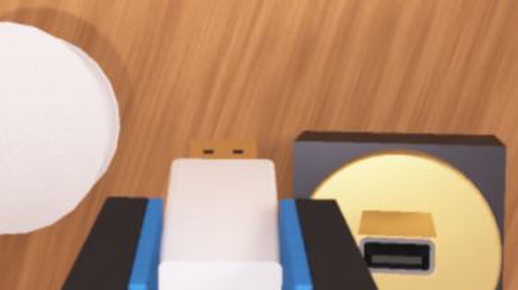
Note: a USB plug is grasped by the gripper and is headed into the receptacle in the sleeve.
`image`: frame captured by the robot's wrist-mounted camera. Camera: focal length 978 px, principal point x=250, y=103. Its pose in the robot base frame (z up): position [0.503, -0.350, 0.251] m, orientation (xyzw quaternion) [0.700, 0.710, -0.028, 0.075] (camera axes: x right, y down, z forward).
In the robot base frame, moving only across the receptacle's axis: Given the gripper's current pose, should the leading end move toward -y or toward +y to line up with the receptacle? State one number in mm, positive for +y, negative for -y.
32
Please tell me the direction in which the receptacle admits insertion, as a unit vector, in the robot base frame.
[0.00, 0.00, -1.00]
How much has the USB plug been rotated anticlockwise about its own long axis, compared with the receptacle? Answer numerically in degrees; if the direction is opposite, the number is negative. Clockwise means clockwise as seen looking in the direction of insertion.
-2
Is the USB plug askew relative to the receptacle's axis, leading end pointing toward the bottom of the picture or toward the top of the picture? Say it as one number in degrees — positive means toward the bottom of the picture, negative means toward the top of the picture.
-18
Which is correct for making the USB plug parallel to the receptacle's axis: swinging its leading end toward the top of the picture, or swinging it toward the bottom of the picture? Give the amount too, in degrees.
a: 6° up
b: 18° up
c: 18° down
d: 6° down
c
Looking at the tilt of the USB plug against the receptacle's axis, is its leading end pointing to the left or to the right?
left
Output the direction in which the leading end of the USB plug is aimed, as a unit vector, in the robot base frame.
[-0.31, -0.16, -0.94]
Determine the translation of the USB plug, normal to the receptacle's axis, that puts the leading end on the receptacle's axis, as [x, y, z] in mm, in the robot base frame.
[21.3, 32.1, 0.0]
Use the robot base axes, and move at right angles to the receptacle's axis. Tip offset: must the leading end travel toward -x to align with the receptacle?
no
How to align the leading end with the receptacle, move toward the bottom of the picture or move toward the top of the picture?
down
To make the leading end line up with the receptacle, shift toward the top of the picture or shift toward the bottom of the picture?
down
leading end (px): x=223, y=150
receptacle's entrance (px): x=396, y=256
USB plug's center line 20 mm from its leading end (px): x=222, y=200
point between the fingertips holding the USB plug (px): x=221, y=246
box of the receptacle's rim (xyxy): [363, 241, 430, 270]
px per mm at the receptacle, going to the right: 5.2
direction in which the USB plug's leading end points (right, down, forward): [-0.02, -0.37, 0.93]
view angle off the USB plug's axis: 25°
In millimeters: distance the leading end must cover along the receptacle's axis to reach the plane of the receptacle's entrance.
Can't tell exactly from nearly end-on: roughly 0 to 17 mm. A side view would settle it.
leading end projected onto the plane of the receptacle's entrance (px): x=234, y=142
